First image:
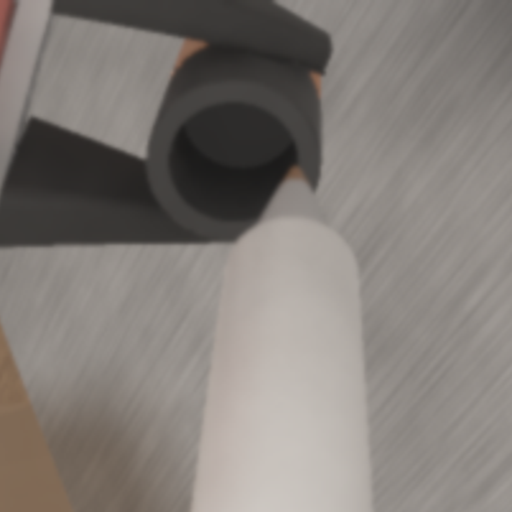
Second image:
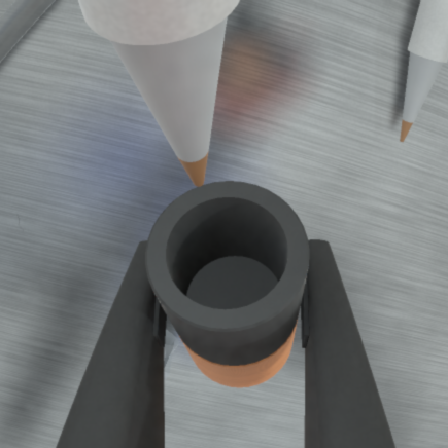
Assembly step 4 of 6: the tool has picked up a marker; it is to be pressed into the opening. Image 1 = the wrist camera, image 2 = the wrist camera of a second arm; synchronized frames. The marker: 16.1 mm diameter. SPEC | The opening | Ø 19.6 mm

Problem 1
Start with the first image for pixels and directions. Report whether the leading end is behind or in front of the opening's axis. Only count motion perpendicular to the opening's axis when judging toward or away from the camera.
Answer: in front

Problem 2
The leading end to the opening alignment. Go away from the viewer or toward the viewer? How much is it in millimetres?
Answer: away, 2.0 mm

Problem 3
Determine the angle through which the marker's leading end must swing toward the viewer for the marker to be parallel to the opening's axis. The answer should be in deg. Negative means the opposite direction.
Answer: 0

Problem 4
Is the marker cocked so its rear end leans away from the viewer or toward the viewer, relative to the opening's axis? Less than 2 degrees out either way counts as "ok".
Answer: ok
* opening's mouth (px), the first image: (233, 162)
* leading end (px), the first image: (295, 172)
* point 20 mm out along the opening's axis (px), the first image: (225, 211)
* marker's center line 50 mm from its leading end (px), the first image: (289, 323)
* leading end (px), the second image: (198, 182)
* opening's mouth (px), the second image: (226, 250)
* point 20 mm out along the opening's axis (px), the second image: (216, 186)
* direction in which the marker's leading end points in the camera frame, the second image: [0.00, 0.36, 0.93]
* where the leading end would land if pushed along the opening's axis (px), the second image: (203, 203)
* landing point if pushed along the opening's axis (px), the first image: (296, 156)

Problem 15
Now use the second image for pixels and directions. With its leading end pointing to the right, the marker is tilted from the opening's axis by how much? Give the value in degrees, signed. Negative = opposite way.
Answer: 0

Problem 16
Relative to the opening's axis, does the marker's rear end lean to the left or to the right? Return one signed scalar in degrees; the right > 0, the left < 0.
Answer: 0
